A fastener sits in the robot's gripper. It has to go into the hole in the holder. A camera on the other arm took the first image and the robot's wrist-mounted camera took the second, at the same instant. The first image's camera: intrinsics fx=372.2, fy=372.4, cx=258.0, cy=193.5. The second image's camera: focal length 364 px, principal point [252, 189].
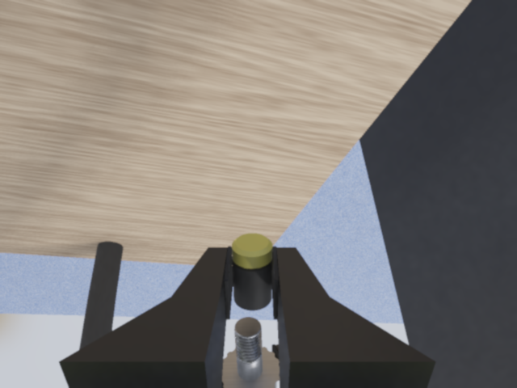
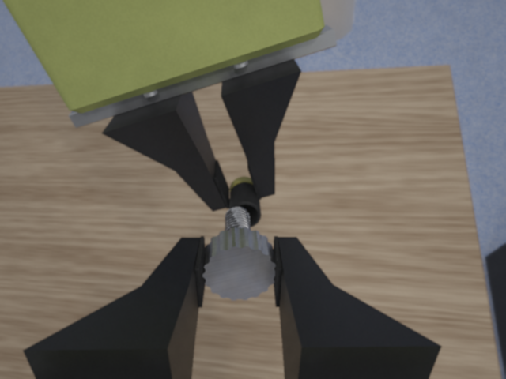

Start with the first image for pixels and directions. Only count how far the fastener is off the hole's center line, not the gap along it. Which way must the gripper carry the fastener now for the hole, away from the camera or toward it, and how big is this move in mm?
Away from the camera, 5.8 mm.
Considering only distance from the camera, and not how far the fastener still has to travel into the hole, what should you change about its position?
Move it farther from the camera
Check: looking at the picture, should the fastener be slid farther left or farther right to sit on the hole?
Farther right
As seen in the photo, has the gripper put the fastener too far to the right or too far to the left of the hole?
It has put it too far to the left.
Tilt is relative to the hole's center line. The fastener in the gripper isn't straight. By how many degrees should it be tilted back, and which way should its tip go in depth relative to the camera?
2°, tip away from the camera
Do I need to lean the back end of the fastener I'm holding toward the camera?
Yes.
